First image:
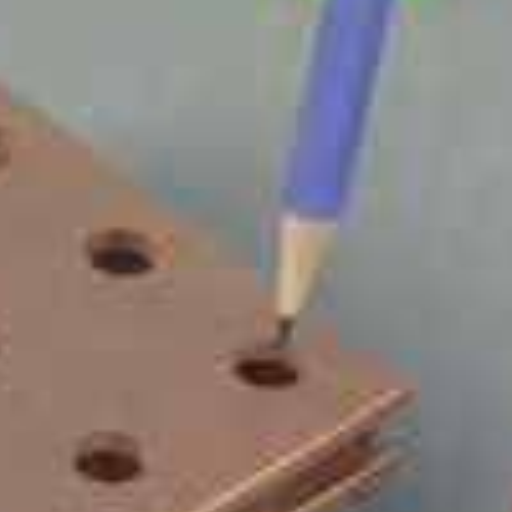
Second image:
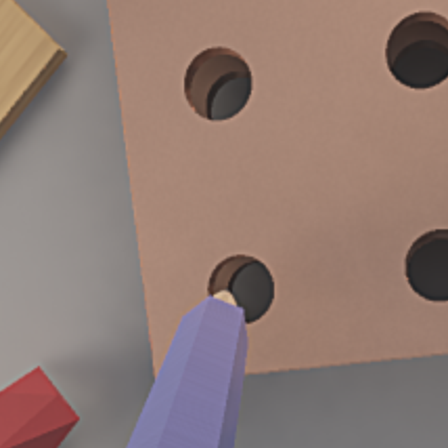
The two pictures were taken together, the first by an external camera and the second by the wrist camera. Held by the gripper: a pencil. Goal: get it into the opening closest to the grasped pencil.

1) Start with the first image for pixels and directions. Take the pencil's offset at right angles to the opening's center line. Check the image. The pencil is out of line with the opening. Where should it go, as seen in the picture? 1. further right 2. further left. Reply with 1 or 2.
2

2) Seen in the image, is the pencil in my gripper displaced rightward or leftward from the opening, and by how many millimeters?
Rightward, 1.5 mm

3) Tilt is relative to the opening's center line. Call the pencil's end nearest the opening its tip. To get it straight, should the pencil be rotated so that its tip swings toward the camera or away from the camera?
Away from the camera

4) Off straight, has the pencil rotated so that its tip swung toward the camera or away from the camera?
Toward the camera

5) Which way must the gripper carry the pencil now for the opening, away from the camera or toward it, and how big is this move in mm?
Away from the camera, 0.8 mm.

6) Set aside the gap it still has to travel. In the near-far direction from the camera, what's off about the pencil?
It's too near the camera.

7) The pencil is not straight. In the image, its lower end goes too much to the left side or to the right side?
left

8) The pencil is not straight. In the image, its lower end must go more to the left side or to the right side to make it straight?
right

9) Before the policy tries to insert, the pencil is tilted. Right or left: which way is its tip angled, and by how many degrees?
Left, 4 degrees
